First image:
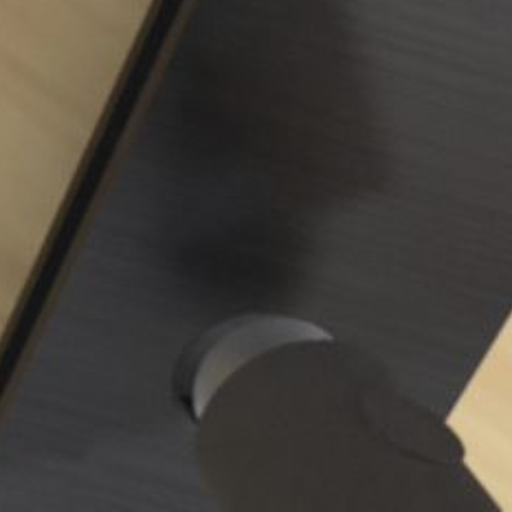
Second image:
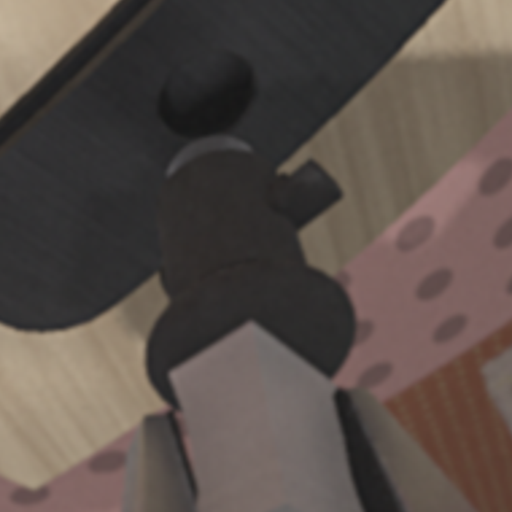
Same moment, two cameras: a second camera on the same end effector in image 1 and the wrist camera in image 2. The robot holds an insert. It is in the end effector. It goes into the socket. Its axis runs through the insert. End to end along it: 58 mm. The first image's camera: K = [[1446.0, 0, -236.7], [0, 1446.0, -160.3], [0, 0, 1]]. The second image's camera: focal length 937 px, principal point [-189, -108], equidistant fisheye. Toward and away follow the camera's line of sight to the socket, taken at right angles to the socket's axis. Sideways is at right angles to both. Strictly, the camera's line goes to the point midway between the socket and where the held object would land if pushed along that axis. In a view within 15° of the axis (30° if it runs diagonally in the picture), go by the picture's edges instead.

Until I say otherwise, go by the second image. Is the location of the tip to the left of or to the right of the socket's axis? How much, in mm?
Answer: left, 4 mm
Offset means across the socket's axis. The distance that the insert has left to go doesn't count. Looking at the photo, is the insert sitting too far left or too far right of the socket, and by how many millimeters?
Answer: Too far left, 4 mm
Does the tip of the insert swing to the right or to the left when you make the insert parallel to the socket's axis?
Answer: left
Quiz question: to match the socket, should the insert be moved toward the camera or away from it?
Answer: Toward it
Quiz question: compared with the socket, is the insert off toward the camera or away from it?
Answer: Away from it
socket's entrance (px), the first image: [260, 383]
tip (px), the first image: [266, 380]
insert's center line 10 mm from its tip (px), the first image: [324, 469]
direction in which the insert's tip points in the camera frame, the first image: [-0.09, -0.29, 0.95]
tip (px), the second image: [211, 171]
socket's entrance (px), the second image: [208, 98]
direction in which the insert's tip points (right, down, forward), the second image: [0.20, -0.36, 0.91]
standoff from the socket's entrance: 7 mm
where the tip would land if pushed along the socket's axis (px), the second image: [196, 140]
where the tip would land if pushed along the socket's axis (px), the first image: [242, 320]
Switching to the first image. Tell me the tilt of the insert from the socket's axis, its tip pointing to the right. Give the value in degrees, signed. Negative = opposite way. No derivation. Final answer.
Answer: -9
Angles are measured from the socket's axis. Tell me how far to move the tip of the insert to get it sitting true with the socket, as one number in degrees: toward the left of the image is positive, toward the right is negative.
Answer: -9°
